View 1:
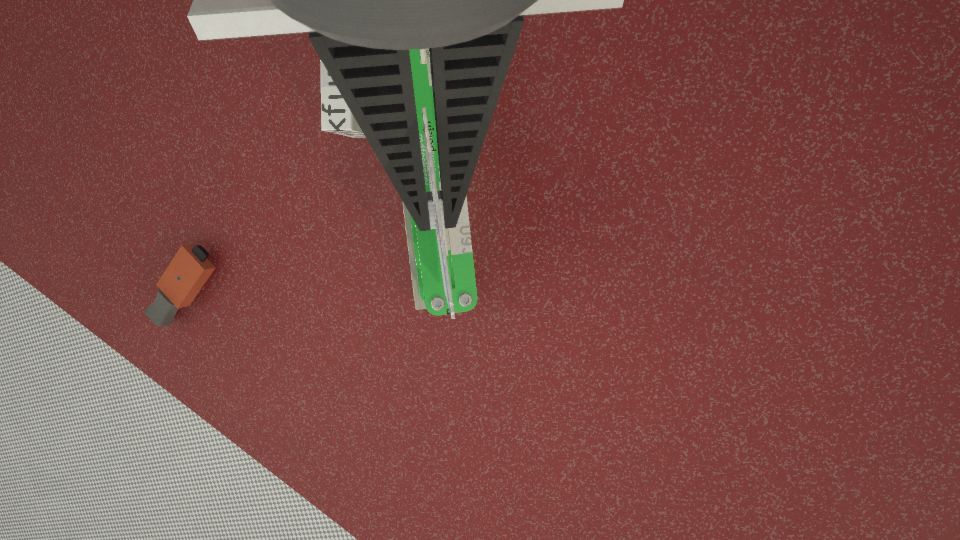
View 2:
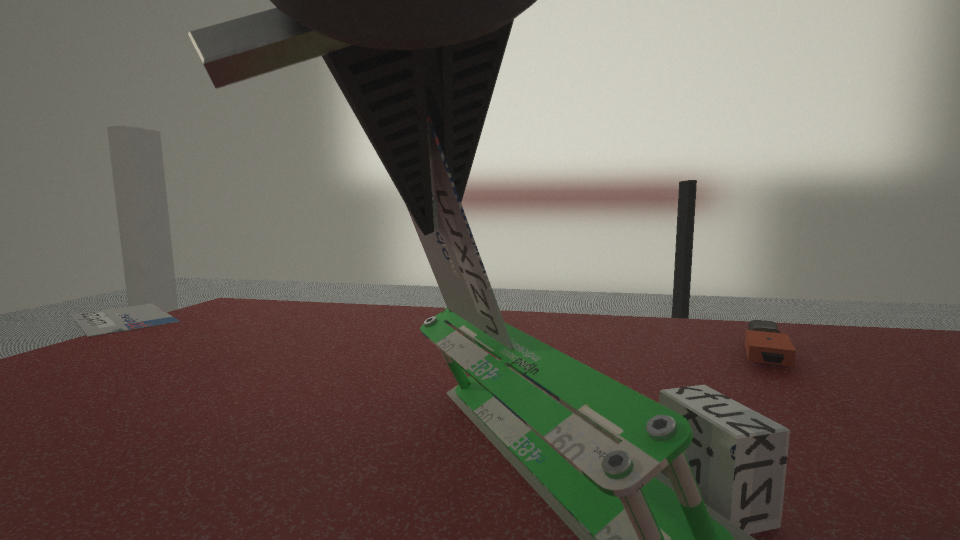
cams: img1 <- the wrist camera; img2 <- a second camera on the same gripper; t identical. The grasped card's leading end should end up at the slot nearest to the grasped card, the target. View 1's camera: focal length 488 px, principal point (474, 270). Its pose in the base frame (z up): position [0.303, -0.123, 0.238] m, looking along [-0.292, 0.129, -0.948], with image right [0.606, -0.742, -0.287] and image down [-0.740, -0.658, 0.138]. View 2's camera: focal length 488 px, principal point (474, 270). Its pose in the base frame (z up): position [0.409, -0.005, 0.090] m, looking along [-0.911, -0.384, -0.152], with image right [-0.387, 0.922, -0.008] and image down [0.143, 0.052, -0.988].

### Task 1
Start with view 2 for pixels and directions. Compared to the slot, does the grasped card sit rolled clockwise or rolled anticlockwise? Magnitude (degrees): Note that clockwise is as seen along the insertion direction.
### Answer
1° anticlockwise

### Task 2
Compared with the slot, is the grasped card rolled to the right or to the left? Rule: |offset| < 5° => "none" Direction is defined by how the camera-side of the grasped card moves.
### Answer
none

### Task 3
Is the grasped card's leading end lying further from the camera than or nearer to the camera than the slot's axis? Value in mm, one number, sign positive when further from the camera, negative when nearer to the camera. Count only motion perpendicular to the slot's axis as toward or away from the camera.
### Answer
1

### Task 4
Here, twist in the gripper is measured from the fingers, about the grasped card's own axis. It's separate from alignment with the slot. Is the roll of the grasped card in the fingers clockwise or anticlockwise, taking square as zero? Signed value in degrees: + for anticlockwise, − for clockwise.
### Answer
1

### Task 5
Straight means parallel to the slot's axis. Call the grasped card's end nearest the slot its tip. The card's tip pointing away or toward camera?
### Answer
away
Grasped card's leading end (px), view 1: (436, 228)
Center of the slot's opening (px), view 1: (446, 227)
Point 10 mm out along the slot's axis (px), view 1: (449, 227)
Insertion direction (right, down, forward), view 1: [-0.18, -0.09, 0.98]
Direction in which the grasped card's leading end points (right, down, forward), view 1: [-0.08, -0.04, 1.00]
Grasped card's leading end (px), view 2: (476, 326)
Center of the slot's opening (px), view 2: (468, 337)
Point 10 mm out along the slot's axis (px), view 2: (456, 315)
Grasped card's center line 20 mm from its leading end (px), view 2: (458, 279)
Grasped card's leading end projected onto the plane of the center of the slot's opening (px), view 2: (478, 330)
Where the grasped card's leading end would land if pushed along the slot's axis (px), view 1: (436, 228)
